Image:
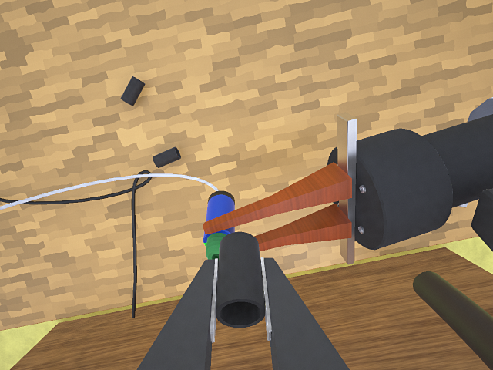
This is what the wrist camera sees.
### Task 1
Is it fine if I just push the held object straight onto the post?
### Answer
No. Shift the held object 11.5 mm left and 29.0 mm farther from the camera. Then push it straight on.
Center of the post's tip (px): (218, 258)
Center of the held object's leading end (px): (239, 245)
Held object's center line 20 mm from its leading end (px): (239, 278)
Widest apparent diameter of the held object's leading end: 39 px
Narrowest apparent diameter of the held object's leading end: 28 px
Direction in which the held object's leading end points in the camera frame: [-0.03, -0.56, 0.83]
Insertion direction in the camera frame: [-0.03, -0.56, 0.83]
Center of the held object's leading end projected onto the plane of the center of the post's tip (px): (238, 222)
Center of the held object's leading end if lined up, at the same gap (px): (216, 282)
